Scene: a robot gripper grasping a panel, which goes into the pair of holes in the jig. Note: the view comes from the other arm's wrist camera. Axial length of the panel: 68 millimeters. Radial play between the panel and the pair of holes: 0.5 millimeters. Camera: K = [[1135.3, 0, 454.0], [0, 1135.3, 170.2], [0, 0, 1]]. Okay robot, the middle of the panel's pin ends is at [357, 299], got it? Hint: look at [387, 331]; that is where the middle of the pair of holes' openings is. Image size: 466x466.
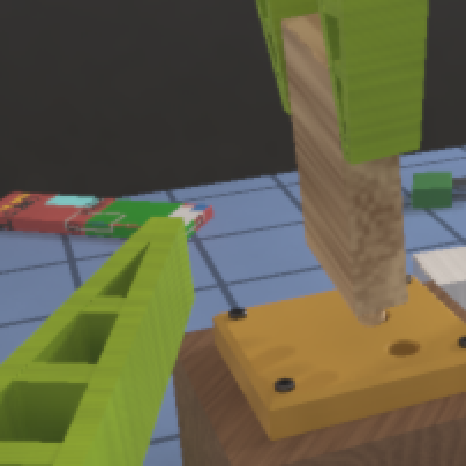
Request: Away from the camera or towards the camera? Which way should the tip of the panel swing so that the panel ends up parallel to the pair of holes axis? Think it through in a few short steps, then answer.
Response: Tip at [357, 299]
30 mm back along its center line: [348, 193]
If it were straight, that would be at [351, 184]
The difference has a component of 7.5 px towards the camera
At about 1.43 px/mm, that's 7.5 / 1.43 = 5.2 mm
Its upper end leans asin(5.2 / 30) = 10° that way, so its tip points away from the camera
Final answer: towards
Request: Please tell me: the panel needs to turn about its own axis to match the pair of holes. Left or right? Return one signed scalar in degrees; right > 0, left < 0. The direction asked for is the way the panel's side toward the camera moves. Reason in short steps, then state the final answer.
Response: Across its tip, its midline runs from [345, 302] to [369, 296]
Matched to the pair of holes, that would run from [345, 302] to [369, 296]
So it's rolled about 0°
Final answer: 0
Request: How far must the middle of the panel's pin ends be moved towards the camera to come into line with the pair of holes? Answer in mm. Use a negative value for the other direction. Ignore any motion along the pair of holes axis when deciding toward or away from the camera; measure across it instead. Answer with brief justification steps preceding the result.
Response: Tip at [357, 299], pair of holes at [387, 331]
Gap along the axis ≈ 9.5 mm
Pushed straight in, it lands at [359, 334]
Its miss has a component of 1.1 px towards the camera
Scale that way ≈ 1.83 px/mm
Offset = 1.1 / 1.83 = 0.6 mm
Final answer: -0.6
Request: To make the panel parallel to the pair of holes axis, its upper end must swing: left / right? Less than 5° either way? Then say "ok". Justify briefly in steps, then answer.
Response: Tip at [357, 299]
30 mm back along its center line: [348, 193]
If it were straight, that would be at [351, 184]
The difference has a component of 3.3 px left
At about 4.28 px/mm, that's 3.3 / 4.28 = 0.8 mm
Its upper end leans asin(0.8 / 30) = 2° that way, so its tip points right
Final answer: ok
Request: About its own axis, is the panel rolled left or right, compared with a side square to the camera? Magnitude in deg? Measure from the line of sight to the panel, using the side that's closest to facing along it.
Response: right, 18°
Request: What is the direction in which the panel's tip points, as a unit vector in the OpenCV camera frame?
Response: [0.03, 0.87, 0.48]
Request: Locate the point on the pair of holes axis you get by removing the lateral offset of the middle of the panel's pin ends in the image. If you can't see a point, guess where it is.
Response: [386, 296]
